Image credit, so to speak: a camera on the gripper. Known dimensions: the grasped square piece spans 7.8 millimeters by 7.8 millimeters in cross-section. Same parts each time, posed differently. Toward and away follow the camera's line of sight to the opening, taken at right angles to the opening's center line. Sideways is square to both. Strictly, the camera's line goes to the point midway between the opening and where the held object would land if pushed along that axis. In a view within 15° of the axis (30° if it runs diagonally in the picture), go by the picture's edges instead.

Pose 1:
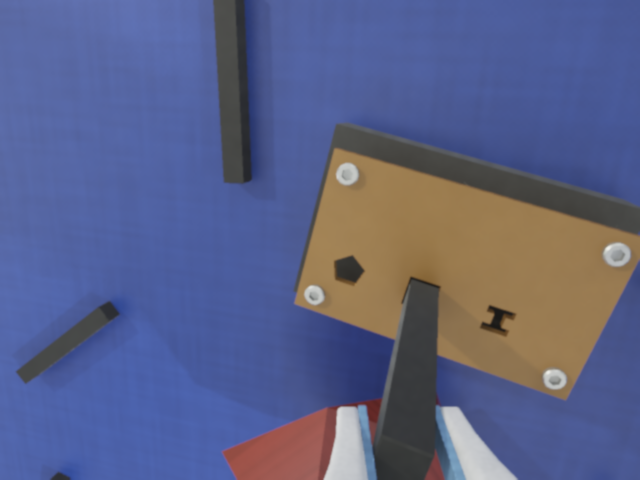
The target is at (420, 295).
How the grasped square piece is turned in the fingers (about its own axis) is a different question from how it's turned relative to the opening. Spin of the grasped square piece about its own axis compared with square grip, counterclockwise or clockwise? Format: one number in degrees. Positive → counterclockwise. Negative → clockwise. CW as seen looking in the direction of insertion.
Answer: -14.6
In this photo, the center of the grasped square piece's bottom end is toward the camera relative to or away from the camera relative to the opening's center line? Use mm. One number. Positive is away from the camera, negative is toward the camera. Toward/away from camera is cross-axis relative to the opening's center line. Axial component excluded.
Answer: +0.1
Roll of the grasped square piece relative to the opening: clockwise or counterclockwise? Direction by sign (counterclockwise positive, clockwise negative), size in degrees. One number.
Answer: 0.0
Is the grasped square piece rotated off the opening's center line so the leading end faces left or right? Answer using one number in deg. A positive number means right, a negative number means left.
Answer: +0.3
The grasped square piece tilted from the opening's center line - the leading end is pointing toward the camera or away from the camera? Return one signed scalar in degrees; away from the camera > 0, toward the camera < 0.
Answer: +0.3
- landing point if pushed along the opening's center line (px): (420, 295)
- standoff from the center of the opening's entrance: 0.2 mm

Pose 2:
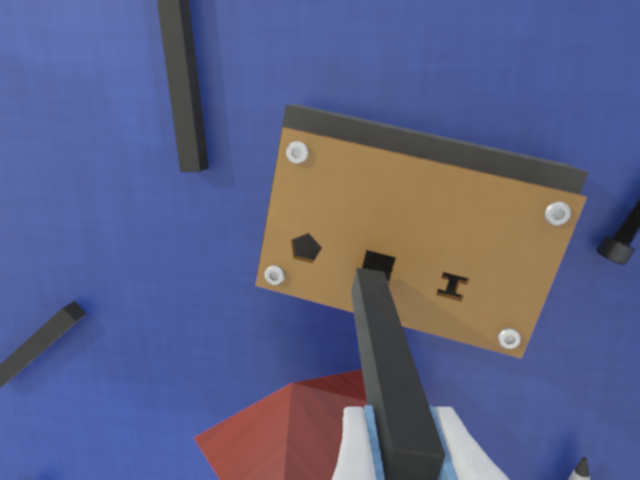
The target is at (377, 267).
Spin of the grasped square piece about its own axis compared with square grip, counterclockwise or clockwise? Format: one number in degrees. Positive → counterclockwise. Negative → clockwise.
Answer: -10.0
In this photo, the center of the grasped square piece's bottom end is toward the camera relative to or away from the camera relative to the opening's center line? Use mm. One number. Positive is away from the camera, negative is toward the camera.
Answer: +3.4
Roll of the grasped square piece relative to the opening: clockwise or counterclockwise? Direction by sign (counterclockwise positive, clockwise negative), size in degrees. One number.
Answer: +1.5
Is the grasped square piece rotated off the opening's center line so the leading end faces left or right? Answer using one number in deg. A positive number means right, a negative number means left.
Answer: -11.1
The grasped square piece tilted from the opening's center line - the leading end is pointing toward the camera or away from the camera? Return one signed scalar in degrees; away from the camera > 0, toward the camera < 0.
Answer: -0.5
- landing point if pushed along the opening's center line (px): (368, 276)
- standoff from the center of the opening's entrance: 3.9 mm

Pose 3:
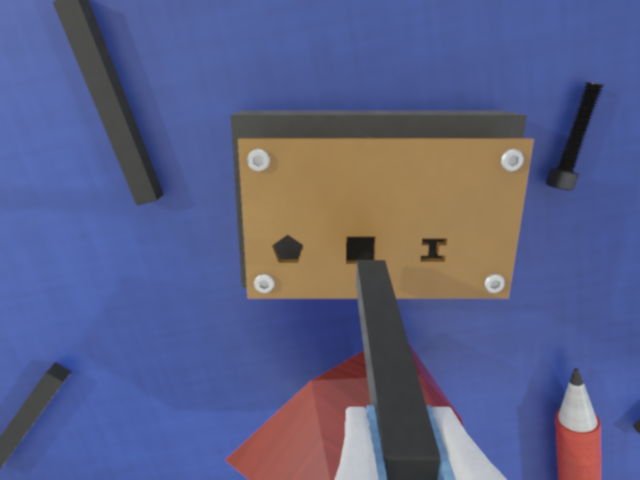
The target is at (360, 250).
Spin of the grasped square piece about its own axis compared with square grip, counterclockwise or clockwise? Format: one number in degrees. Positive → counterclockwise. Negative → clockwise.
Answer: 0.0
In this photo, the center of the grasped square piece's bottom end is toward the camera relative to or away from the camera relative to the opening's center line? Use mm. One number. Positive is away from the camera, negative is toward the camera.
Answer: +3.3
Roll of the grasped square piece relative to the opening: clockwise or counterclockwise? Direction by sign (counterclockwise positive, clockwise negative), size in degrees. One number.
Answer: 0.0
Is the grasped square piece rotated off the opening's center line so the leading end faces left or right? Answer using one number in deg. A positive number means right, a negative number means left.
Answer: +1.5
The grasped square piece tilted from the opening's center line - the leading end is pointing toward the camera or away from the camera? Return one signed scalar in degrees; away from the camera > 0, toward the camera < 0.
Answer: -2.2
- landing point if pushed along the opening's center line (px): (367, 259)
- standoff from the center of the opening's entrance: 9.2 mm

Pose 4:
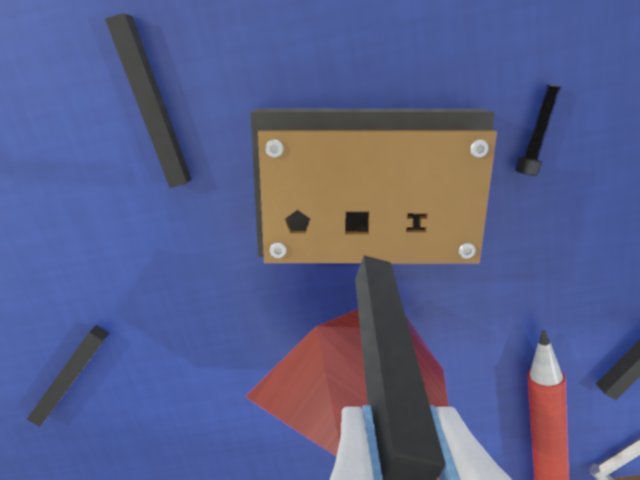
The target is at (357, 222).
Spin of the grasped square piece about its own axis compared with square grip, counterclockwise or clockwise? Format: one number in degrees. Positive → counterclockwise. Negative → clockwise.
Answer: -15.2
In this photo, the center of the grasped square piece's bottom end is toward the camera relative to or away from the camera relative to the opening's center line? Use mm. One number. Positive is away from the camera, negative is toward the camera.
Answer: +1.0
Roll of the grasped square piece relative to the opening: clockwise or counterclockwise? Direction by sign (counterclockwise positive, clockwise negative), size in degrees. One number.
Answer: -15.3
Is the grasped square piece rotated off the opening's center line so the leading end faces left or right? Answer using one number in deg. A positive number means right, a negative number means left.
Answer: +1.7
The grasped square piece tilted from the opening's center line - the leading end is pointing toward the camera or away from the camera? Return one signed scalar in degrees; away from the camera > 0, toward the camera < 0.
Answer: -2.4
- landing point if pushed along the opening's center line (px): (361, 224)
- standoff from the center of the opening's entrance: 40.1 mm

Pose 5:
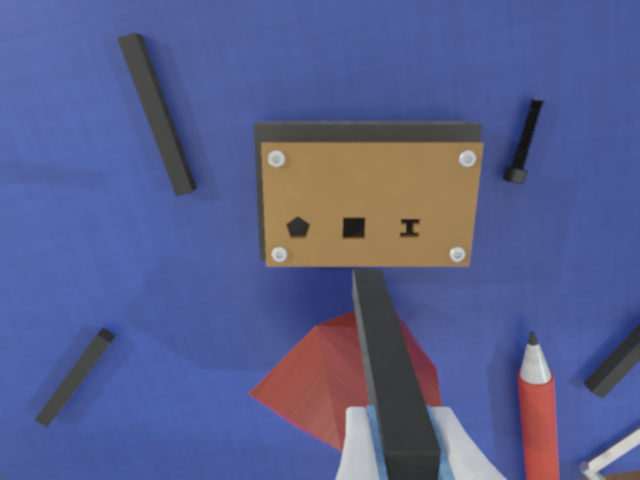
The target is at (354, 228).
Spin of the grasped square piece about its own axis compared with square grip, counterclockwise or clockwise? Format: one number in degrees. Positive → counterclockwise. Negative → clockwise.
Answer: 0.0
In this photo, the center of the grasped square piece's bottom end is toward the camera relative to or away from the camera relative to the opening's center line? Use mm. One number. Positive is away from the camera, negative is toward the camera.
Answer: 0.0
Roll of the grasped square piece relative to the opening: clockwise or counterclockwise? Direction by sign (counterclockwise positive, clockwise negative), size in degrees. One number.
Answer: 0.0
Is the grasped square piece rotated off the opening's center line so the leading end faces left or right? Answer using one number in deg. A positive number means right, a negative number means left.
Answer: 0.0
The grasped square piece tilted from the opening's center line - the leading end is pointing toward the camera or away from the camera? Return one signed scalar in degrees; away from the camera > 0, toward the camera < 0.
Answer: 0.0
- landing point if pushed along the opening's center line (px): (354, 228)
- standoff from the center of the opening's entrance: 49.2 mm

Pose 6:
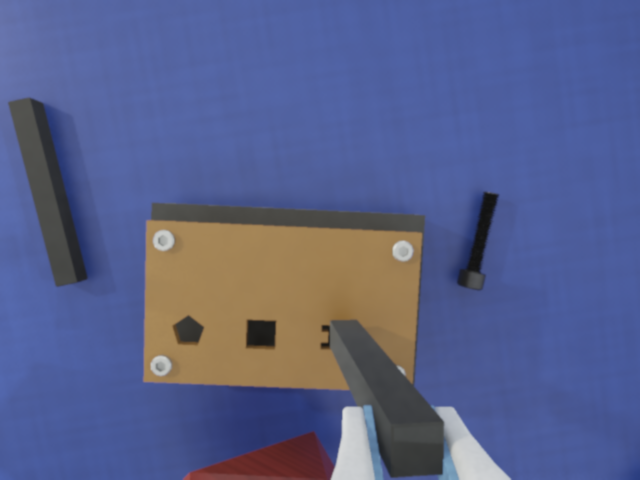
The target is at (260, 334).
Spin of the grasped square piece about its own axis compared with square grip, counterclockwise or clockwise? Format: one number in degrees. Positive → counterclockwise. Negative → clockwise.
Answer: +0.2
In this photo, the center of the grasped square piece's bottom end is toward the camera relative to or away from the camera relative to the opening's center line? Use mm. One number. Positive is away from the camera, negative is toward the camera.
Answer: -4.1
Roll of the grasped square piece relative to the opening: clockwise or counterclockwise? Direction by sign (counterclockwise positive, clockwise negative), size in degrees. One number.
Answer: +2.7
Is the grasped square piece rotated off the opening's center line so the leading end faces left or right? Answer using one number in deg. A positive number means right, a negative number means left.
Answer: -5.4
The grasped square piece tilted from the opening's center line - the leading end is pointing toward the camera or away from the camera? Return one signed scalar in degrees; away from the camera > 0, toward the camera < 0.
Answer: +2.2
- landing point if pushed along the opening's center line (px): (342, 328)
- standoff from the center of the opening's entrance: 4.5 mm

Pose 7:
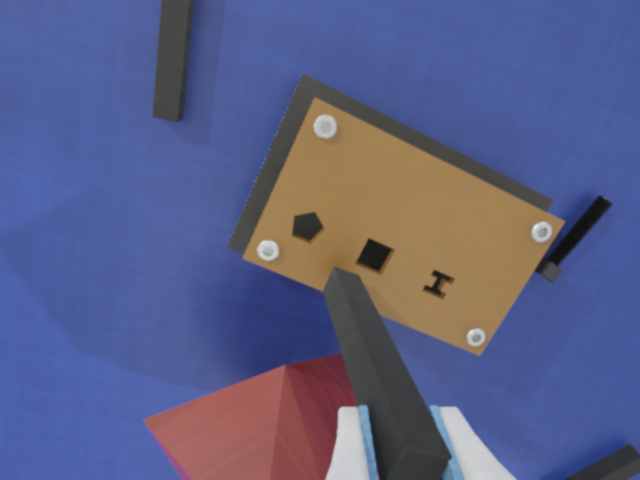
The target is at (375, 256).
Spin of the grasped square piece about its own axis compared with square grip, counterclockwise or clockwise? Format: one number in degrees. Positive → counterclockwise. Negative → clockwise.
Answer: -22.8
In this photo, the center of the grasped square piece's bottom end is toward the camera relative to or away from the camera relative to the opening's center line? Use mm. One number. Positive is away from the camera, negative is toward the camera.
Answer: +1.1
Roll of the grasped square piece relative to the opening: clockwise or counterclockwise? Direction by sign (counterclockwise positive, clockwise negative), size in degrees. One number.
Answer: +2.7
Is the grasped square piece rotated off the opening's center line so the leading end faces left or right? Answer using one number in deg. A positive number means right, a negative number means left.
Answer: -2.3
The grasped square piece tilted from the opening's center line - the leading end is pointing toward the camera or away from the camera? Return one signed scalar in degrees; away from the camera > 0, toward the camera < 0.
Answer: -2.7
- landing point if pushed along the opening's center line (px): (338, 275)
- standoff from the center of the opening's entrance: 4.9 mm

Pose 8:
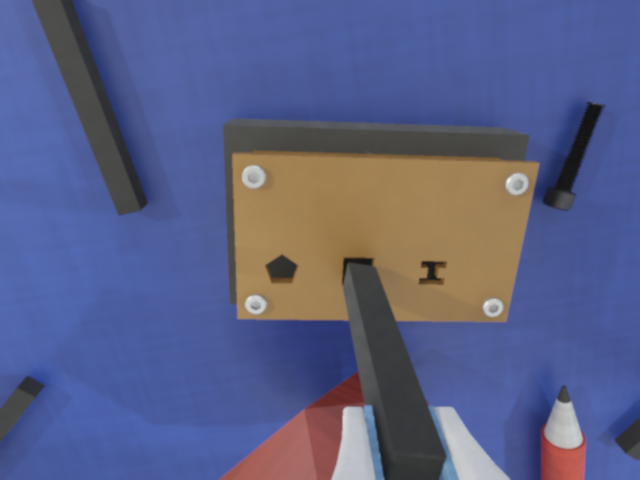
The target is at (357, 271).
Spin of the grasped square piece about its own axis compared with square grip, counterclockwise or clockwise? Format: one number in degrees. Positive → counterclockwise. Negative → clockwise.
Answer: -10.0
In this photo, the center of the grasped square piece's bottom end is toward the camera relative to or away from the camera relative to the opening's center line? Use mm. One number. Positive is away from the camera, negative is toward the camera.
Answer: +0.4
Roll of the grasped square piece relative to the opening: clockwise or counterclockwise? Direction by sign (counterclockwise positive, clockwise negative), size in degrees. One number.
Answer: -7.9
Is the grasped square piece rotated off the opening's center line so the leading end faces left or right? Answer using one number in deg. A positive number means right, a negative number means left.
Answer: 0.0
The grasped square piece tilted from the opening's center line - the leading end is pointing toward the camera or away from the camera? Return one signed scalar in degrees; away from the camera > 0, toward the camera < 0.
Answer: 0.0
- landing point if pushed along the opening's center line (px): (357, 273)
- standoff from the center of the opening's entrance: 2.2 mm
